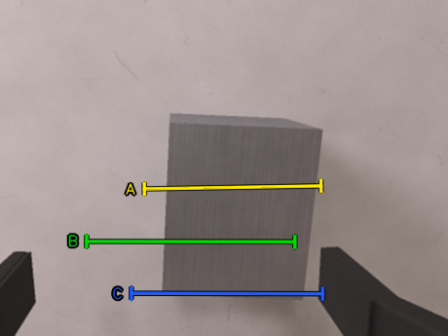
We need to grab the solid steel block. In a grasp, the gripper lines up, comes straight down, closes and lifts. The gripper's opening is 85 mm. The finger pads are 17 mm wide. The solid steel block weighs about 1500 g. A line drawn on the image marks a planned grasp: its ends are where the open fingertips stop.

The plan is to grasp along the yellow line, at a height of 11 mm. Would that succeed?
Yes
